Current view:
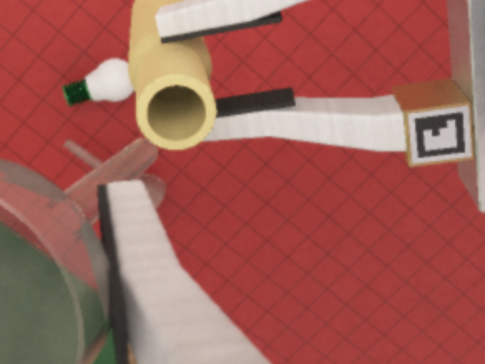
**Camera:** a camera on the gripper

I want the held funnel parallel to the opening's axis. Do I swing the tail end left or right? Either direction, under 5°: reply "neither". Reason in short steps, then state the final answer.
Leading end at [144, 151]
50 mm back along its center line: [46, 234]
If it were straight, that would be at [146, 268]
The difference has a component of 96.8 px left
At about 5.95 px/mm, that's 96.8 / 5.95 = 16.3 mm
Its tail end leans asin(16.3 / 50) = 19° that way, so its leading end points right
Answer: right
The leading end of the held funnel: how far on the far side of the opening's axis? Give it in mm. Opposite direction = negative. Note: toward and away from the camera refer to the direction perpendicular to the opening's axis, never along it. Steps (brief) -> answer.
Leading end at [144, 151], opening at [176, 113]
Gap along the axis ≈ 9.8 mm
Pushed straight in, it lands at [144, 136]
Its miss has a component of 20.1 px away from the camera
Scale that way ≈ 3.76 px/mm
Offset = 20.1 / 3.76 = 5.3 mm
Answer: 5.3
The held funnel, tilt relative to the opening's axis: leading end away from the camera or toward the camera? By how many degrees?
7° away
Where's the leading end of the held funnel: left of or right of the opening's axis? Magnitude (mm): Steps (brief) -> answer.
Leading end at [144, 151], opening at [176, 113]
Gap along the axis ≈ 9.8 mm
Pushed straight in, it lands at [144, 136]
Its miss has a component of 33.5 px left
Scale that way ≈ 4.02 px/mm
Offset = 33.5 / 4.02 = 8.3 mm
Answer: 8.3 mm left
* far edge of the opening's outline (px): [178, 141]
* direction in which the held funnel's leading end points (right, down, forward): [0.36, -0.23, 0.91]
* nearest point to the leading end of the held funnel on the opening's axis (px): [178, 127]
